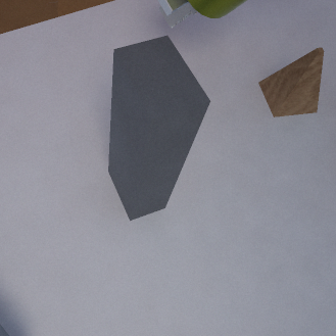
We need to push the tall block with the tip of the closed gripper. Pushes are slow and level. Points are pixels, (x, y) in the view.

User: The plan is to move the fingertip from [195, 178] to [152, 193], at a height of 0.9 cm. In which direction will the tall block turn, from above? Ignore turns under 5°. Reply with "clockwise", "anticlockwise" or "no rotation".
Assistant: clockwise
